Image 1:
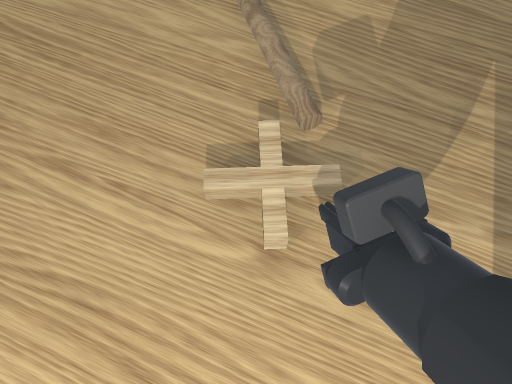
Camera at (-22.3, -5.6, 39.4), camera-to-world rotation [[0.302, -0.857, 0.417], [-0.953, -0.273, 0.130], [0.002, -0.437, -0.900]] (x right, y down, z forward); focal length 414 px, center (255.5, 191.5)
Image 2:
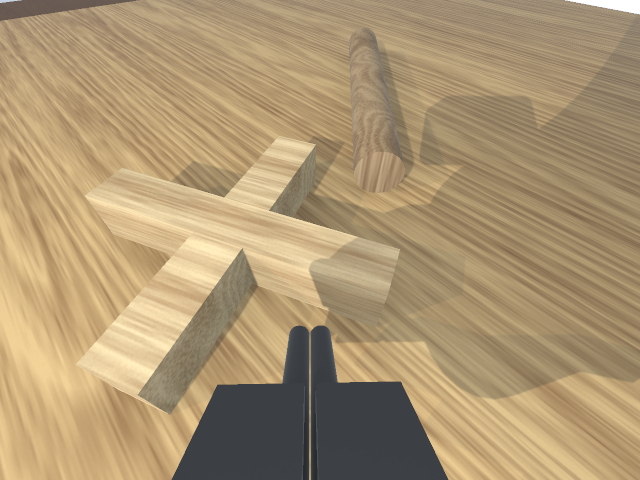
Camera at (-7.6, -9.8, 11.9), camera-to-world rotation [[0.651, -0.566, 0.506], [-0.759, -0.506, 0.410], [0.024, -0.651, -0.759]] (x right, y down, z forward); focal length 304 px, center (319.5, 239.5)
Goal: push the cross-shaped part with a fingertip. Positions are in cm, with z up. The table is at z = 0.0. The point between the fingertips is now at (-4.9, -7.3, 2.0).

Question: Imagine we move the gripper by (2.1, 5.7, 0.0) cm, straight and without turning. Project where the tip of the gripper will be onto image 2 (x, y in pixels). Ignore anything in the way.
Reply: (245, 229)

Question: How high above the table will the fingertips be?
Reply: 2.0 cm

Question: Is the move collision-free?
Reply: No.

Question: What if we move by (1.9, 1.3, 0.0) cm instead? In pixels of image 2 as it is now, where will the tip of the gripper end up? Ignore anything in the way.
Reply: (318, 289)

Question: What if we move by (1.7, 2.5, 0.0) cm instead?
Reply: (290, 277)

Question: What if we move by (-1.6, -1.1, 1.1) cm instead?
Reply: (300, 413)

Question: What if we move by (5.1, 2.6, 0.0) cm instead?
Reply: (342, 226)

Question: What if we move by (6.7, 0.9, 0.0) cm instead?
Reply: (394, 225)
